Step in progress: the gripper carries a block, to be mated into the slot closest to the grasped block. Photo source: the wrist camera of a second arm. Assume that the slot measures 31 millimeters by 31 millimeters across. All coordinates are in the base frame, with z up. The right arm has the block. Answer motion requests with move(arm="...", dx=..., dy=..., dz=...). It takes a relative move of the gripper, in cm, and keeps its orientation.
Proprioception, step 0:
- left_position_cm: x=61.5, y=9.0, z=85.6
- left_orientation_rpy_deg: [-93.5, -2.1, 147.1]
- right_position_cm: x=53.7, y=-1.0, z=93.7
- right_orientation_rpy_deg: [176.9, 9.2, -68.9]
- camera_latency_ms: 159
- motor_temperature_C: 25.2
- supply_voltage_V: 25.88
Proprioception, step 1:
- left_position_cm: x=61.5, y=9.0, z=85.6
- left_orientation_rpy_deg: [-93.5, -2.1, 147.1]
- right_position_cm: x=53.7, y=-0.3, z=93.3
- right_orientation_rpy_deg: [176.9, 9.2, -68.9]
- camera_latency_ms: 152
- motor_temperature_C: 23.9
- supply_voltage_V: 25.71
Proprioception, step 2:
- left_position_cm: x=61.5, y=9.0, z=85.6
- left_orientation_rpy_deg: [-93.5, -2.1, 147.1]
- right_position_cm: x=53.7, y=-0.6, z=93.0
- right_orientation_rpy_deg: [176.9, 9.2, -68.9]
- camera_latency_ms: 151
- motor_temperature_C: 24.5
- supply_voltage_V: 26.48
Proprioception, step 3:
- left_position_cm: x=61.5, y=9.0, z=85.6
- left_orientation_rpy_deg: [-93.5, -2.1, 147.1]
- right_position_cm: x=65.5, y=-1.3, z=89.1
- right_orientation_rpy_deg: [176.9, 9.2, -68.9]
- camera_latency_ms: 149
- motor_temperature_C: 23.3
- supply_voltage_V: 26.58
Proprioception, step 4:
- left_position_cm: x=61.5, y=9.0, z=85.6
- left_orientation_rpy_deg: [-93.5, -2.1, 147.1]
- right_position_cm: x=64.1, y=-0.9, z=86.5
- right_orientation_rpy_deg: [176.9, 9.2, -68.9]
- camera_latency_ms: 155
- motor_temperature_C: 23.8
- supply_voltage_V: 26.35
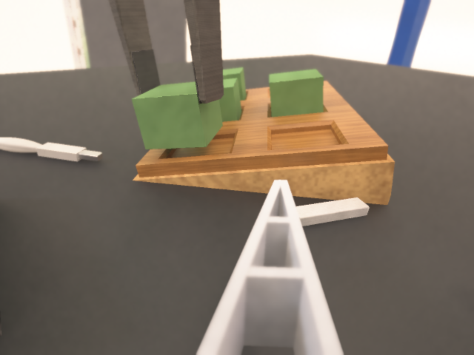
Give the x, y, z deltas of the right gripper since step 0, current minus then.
x=10.4, y=0.1, z=-7.2
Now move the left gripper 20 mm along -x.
move(arm="left", dx=-2.0, dy=0.0, dz=0.0)
